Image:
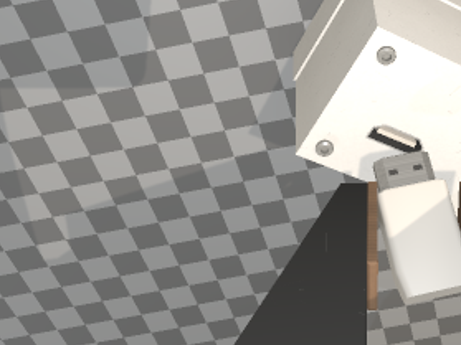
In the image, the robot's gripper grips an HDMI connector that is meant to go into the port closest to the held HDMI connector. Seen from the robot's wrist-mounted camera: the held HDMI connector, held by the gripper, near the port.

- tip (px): (400, 157)
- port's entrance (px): (397, 139)
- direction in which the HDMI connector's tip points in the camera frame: [-0.23, -0.89, 0.40]
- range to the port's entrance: 19.5 cm
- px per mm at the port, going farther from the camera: 3.1
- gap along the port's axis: 7.1 mm
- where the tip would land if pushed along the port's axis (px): (397, 139)

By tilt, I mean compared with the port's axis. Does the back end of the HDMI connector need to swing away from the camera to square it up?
No

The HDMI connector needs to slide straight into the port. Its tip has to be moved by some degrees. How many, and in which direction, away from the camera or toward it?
30 degrees, away from the camera.

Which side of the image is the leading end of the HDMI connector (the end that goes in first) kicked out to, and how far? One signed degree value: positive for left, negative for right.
5°

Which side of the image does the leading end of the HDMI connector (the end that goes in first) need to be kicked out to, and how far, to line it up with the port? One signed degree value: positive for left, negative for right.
-5°

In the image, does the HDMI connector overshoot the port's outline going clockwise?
No.

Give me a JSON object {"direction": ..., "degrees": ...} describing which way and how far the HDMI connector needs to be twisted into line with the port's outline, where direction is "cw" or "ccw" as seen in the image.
{"direction": "cw", "degrees": 31}
